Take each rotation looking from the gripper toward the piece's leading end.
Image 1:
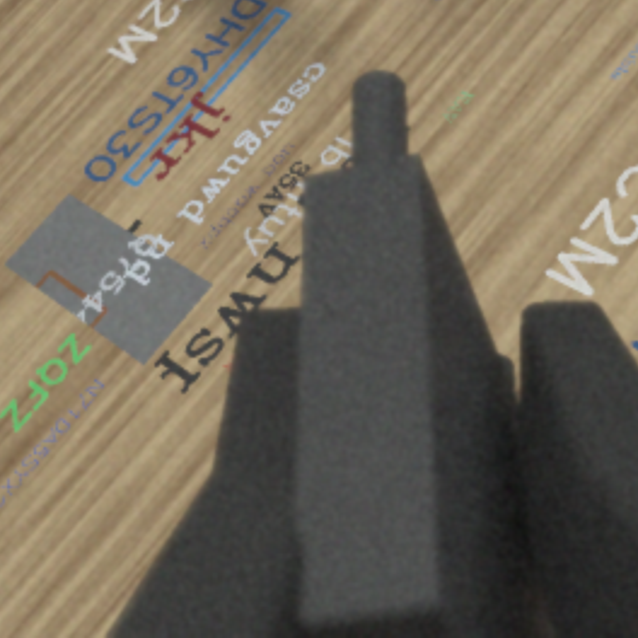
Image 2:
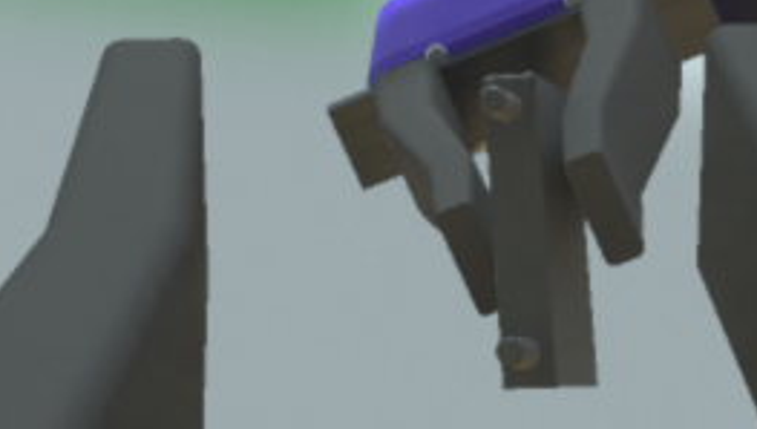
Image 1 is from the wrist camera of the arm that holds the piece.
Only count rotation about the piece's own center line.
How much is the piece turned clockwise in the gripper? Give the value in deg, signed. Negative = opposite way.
-18

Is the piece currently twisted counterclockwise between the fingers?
Yes
